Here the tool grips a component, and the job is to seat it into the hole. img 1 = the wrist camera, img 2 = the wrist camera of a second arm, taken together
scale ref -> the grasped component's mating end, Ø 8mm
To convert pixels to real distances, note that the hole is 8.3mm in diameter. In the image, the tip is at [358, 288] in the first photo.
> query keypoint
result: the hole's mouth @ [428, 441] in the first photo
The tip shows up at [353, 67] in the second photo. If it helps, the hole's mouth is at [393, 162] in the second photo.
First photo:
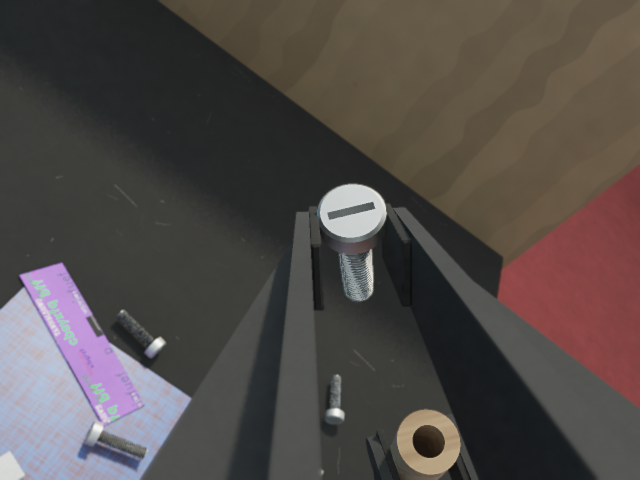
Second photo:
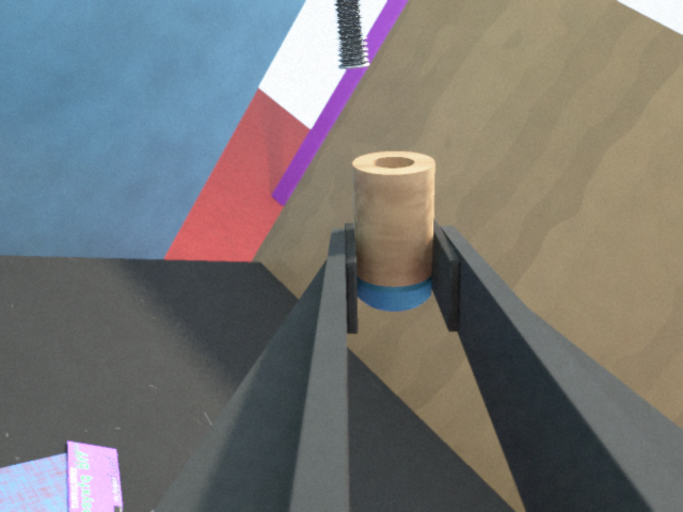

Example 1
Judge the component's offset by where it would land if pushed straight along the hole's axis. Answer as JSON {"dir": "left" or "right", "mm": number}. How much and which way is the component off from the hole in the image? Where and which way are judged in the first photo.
{"dir": "left", "mm": 28.6}

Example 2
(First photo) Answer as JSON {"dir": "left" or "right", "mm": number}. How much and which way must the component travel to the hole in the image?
{"dir": "right", "mm": 28.6}

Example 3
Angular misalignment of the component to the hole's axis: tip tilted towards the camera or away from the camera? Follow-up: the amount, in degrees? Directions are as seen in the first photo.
towards, 1 deg

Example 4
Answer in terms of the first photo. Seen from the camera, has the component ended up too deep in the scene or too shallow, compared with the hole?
Too deep

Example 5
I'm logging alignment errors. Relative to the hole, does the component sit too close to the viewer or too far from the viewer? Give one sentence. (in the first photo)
It sits too far from the viewer.

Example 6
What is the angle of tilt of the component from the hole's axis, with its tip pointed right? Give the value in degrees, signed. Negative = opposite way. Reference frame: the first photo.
6

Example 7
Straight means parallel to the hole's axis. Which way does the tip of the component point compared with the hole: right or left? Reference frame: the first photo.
Right
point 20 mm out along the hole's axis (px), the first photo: [440, 423]
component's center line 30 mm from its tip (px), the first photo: [353, 229]
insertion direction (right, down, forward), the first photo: [0.01, 0.47, 0.88]
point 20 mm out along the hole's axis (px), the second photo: [393, 57]
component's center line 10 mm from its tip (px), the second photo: [349, 24]
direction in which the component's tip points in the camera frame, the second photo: [0.10, 0.94, 0.33]
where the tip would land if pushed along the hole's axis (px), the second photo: [354, 117]
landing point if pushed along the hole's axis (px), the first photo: [356, 306]

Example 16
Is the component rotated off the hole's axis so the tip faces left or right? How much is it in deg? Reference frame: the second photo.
right, 4 deg

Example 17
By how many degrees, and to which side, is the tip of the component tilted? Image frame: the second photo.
4° to the right

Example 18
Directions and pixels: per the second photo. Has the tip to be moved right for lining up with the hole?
yes
